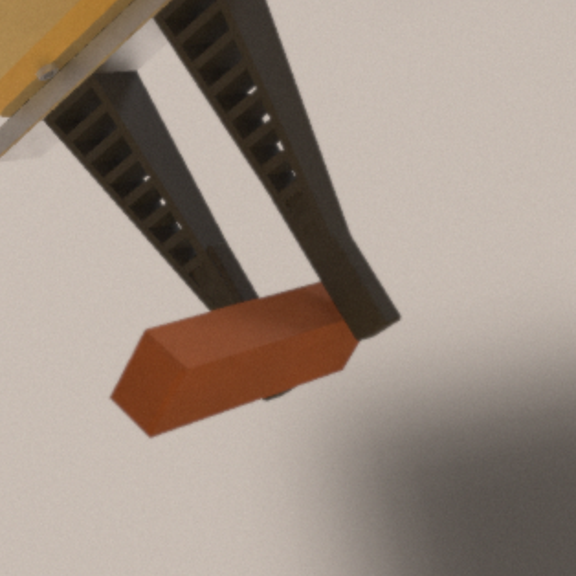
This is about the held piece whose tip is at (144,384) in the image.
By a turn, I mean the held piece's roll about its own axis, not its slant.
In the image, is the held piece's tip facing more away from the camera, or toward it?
Toward
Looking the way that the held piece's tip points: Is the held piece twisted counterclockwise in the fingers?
No
